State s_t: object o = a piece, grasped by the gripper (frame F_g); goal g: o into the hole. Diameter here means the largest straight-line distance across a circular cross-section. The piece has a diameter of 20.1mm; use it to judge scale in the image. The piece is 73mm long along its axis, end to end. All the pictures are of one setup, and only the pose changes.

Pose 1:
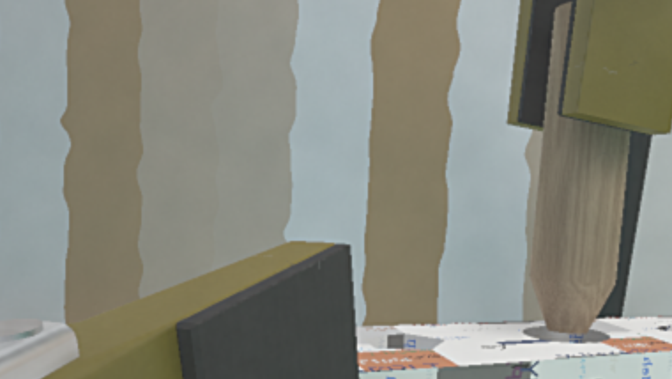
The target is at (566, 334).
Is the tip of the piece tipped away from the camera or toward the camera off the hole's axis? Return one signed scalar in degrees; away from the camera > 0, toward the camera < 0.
-5

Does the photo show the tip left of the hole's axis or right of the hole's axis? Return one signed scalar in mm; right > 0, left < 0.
0.1

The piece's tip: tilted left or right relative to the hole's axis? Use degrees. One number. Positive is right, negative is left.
-2

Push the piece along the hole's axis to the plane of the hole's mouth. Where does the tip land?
(567, 333)

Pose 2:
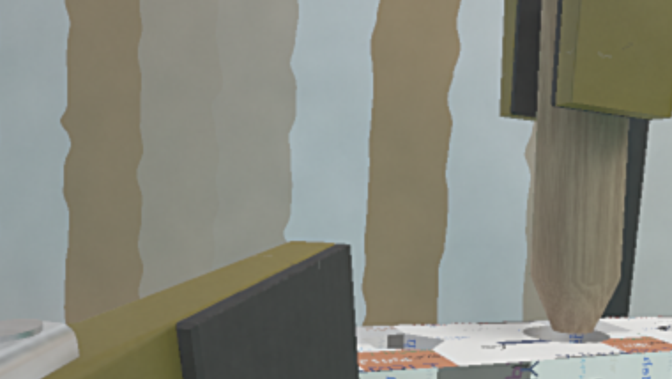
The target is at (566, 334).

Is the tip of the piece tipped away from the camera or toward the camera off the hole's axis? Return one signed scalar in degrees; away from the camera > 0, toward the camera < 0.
-1

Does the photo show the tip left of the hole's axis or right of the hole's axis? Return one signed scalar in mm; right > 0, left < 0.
1.3

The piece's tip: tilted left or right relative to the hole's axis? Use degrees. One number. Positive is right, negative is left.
1

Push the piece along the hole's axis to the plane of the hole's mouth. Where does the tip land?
(572, 338)

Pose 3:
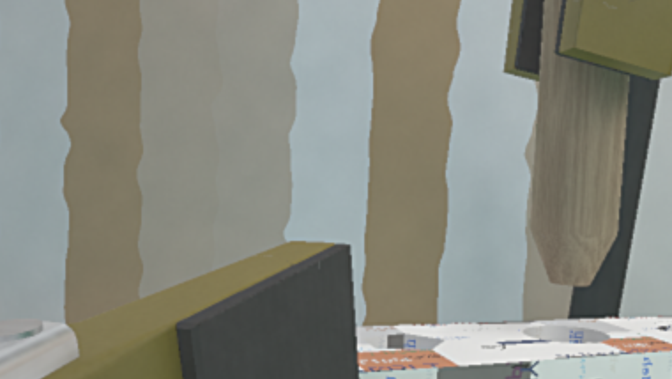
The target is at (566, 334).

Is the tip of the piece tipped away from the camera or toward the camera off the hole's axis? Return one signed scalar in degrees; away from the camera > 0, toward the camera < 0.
0

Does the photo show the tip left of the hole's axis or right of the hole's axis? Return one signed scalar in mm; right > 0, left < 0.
-0.1

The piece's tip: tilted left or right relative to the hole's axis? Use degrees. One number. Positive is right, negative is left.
0

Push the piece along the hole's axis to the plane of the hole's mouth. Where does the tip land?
(566, 334)

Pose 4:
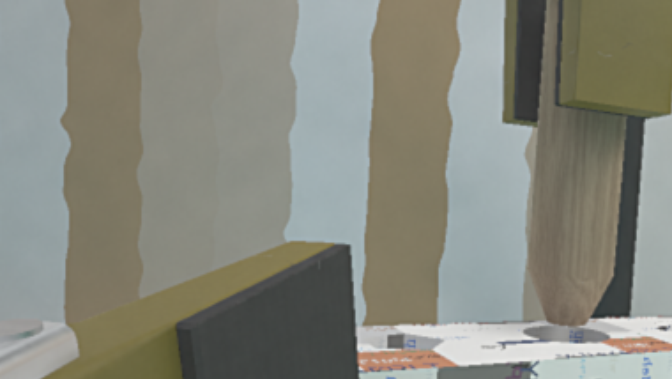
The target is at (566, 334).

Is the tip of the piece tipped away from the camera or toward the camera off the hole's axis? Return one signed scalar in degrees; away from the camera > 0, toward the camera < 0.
0

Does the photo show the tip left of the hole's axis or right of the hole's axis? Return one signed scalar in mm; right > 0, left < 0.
-0.2

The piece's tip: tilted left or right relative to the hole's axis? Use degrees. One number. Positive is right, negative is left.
0

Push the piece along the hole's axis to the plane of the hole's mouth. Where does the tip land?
(565, 331)

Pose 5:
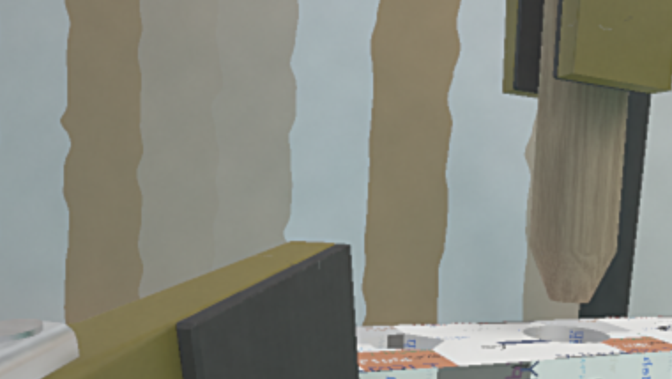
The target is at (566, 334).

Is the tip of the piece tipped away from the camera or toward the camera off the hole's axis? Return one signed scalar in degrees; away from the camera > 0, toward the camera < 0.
0

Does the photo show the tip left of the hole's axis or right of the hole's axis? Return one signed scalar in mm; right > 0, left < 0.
0.0

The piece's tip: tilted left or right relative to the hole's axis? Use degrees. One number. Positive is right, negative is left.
0

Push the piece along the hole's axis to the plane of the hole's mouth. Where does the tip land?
(566, 334)

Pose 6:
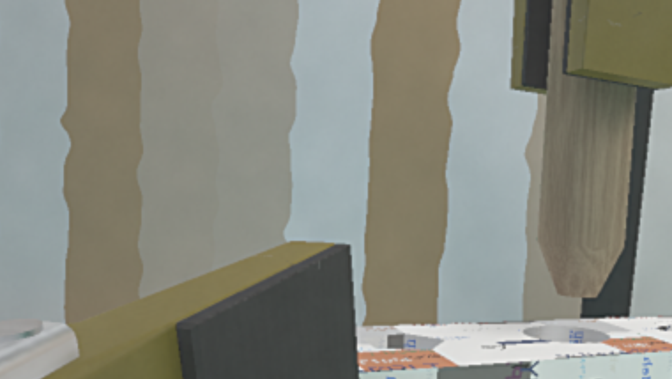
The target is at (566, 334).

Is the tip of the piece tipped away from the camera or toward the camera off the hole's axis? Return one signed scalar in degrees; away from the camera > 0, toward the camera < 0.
0

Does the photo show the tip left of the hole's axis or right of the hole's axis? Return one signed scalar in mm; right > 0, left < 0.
1.8

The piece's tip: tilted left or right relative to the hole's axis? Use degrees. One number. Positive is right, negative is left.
0

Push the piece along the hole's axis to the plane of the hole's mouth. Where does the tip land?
(574, 333)

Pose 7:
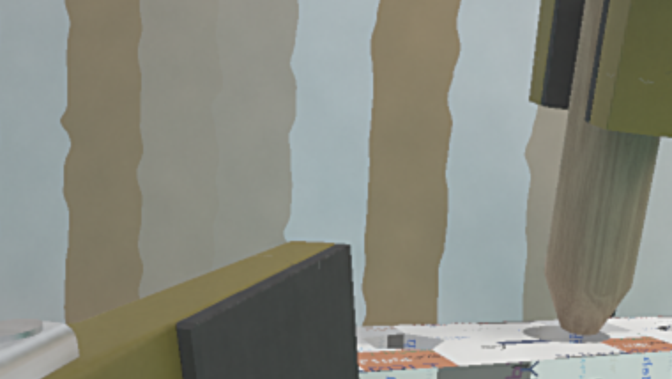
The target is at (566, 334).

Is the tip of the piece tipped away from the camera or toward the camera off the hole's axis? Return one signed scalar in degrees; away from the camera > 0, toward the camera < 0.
11

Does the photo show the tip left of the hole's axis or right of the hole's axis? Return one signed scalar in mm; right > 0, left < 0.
2.9

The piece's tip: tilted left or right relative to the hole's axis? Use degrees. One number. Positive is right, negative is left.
-5

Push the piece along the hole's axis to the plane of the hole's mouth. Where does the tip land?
(579, 336)

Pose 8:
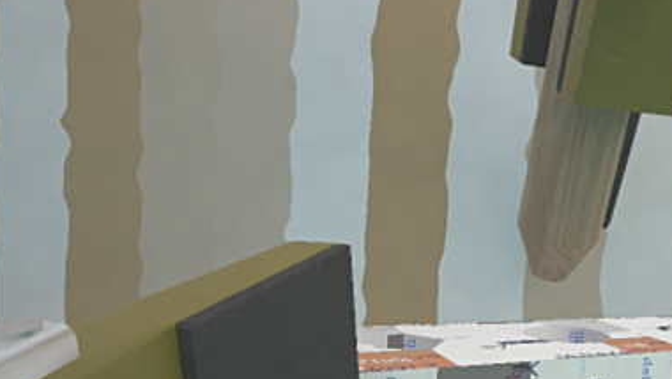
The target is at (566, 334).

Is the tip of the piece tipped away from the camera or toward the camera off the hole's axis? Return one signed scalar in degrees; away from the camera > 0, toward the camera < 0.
20

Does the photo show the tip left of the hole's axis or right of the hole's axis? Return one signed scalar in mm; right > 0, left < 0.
-5.1

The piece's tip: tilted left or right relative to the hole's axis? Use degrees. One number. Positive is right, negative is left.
-8

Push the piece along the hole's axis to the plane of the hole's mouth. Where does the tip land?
(545, 323)
